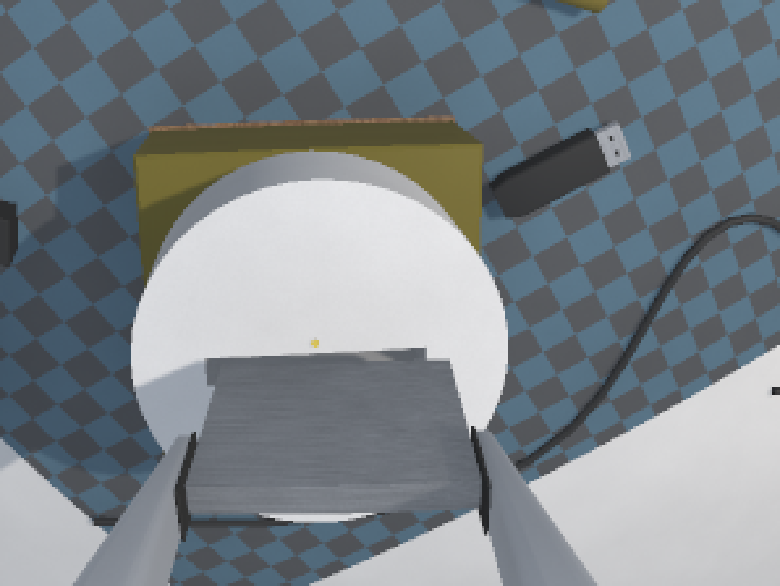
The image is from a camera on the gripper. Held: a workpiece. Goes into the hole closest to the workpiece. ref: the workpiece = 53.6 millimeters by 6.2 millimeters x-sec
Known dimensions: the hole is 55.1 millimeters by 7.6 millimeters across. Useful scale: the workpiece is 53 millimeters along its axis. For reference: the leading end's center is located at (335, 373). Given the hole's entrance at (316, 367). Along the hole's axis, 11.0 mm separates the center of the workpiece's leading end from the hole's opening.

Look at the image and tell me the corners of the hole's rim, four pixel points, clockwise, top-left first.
(204, 359), (426, 347), (425, 375), (207, 386)
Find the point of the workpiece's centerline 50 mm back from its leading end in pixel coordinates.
(333, 492)
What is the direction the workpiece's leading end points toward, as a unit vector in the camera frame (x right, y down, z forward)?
[-0.03, -0.28, 0.96]
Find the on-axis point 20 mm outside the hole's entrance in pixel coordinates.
(321, 405)
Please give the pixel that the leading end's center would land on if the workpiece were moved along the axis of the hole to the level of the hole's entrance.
(332, 354)
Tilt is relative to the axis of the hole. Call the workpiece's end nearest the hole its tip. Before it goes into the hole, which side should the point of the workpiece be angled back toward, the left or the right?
It should be angled back toward the left.
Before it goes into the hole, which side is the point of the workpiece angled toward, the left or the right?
It's angled toward the right.
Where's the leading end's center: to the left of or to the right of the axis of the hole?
right
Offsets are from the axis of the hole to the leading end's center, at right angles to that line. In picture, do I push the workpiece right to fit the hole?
No
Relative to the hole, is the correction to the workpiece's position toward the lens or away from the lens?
Away from the lens
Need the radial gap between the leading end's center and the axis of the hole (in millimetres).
5 mm
